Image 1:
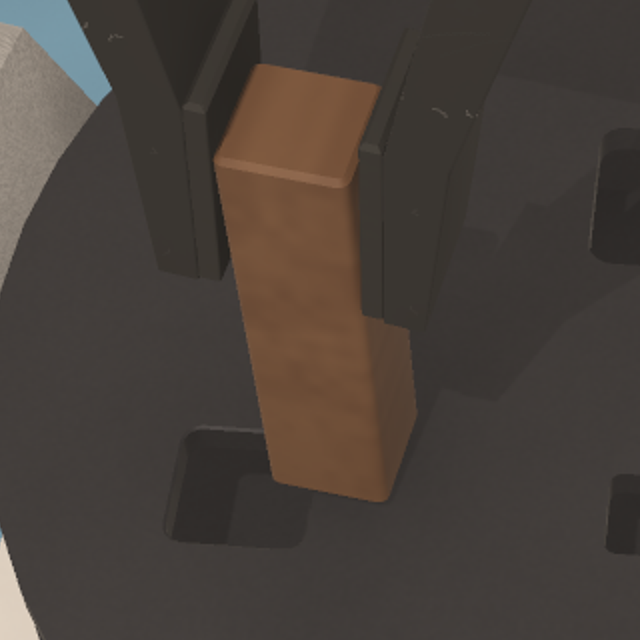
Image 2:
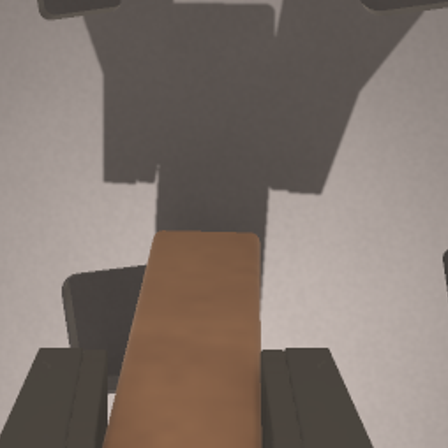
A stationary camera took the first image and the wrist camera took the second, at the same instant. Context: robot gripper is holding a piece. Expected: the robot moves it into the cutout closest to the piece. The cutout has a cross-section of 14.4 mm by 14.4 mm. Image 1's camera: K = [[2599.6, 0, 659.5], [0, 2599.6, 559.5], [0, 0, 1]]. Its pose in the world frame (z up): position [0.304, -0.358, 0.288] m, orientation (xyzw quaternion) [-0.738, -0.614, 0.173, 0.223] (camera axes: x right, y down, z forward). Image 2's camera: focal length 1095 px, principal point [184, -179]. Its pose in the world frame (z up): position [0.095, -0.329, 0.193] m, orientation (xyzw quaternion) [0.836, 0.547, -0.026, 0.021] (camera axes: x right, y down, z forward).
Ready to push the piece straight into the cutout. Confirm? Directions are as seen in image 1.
No. Roll the piece 9° counterclockwise, as seen from its back end. Move the piece 11.3 mm left and 1.9 mm closer to the camera. Then push it straight in.
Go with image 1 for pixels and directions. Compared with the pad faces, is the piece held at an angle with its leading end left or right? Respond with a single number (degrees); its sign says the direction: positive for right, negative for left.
4
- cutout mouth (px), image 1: [242, 486]
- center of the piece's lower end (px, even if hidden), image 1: [345, 447]
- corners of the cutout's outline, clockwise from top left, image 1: [185, 426], [320, 435], [300, 549], [162, 539]
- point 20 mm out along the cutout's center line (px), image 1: [218, 371]
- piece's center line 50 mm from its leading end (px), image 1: [299, 122]
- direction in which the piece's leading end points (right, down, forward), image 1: [-0.02, 0.54, 0.84]
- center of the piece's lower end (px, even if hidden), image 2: [206, 282]
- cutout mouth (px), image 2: [128, 329]
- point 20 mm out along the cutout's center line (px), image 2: [106, 421]
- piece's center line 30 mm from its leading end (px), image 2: [191, 423]
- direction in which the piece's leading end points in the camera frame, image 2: [0.07, -0.01, 1.00]
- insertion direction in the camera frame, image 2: [0.07, -0.01, 1.00]
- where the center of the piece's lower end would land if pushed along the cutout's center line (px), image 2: [207, 277]
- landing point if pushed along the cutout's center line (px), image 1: [346, 454]
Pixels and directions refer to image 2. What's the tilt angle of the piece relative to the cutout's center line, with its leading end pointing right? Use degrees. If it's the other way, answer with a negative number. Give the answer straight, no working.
0
